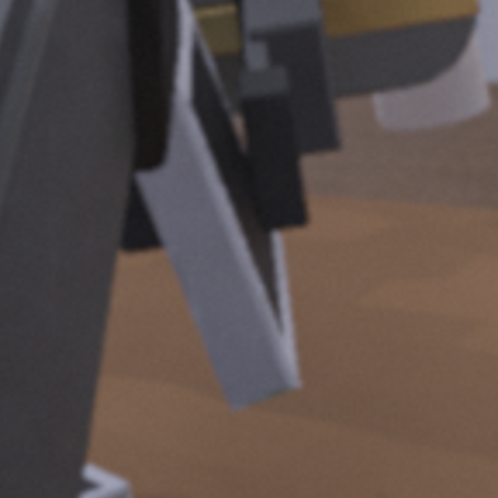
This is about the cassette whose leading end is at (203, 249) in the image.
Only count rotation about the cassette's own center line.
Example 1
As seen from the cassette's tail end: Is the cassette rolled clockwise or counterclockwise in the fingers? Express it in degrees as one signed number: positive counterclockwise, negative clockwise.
-12
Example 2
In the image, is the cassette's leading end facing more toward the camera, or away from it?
toward
